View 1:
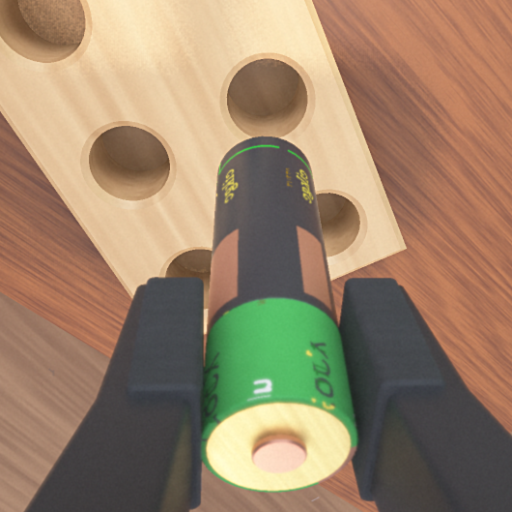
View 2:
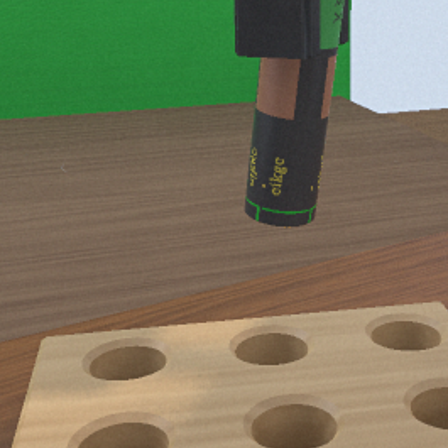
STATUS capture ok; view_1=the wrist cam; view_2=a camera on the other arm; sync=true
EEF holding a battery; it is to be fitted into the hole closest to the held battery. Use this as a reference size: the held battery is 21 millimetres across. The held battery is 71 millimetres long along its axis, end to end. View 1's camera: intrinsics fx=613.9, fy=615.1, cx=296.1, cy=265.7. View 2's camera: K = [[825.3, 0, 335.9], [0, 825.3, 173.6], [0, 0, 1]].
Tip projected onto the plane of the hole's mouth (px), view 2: [282, 351]
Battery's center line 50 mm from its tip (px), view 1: [273, 341]
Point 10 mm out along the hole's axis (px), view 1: [270, 112]
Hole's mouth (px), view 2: [271, 344]
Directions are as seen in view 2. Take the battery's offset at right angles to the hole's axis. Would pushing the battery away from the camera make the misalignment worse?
No
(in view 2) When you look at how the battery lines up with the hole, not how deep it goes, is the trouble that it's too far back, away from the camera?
No
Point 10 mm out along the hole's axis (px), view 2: [271, 315]
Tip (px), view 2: [279, 213]
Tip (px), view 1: [265, 178]
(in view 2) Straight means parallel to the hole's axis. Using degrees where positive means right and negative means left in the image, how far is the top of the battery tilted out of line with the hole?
7°
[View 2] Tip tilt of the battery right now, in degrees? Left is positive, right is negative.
+7°
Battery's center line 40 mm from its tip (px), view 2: [295, 81]
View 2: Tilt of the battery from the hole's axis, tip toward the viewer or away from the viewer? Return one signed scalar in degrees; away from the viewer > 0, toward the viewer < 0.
5
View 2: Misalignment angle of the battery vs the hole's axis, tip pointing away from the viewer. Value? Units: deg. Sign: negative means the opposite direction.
5
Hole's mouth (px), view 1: [268, 102]
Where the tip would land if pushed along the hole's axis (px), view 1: [254, 118]
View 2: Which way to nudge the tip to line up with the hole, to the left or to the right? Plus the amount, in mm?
Left, 3.2 mm
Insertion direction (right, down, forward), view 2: [0.00, 0.96, 0.27]
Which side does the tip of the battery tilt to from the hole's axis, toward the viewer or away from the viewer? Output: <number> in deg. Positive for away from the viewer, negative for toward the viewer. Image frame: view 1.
-8
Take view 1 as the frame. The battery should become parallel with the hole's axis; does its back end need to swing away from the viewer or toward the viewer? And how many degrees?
Toward, 8°
